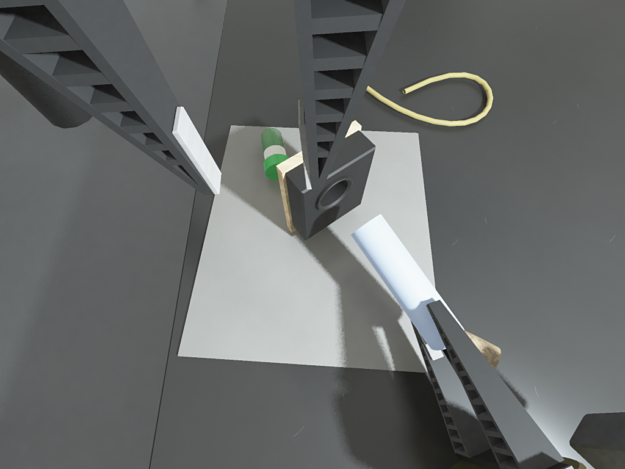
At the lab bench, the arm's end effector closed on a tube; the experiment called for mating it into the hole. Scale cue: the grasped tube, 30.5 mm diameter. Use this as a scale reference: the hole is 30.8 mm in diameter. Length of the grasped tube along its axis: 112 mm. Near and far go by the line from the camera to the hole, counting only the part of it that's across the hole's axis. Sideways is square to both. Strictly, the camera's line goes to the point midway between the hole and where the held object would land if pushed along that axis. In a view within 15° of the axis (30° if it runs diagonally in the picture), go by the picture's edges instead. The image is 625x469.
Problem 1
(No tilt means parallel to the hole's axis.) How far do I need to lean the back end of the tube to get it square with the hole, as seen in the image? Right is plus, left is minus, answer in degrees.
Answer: 6.3°
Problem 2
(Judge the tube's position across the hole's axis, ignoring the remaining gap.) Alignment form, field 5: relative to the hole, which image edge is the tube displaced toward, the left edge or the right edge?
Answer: Right edge
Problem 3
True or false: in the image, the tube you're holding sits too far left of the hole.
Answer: False
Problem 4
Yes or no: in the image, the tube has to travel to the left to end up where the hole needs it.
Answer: Yes
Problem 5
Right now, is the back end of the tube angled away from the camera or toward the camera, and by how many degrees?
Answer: Away from the camera, 13.1 degrees
